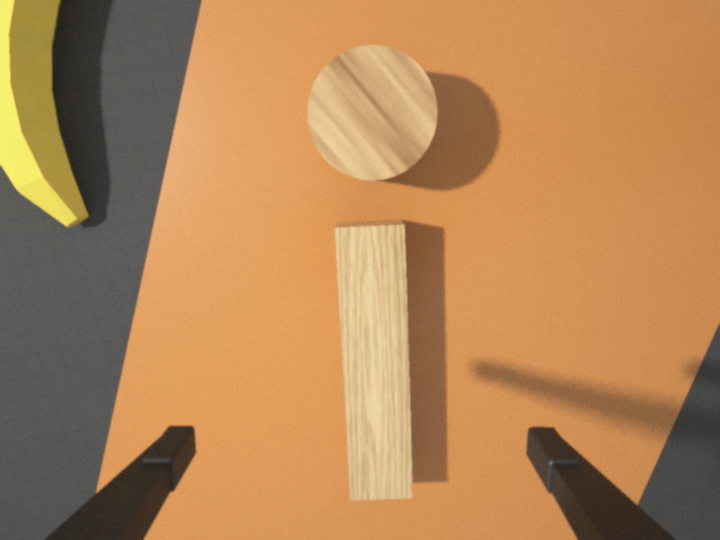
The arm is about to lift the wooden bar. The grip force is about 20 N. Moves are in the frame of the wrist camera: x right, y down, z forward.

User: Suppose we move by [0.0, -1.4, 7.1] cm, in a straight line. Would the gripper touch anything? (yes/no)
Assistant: no

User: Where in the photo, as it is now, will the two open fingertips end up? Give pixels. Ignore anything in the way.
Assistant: [249, 352] and [473, 352]

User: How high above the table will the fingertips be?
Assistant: 5.5 cm

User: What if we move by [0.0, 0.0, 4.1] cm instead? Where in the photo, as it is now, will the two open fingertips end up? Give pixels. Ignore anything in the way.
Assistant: [231, 402] and [490, 403]
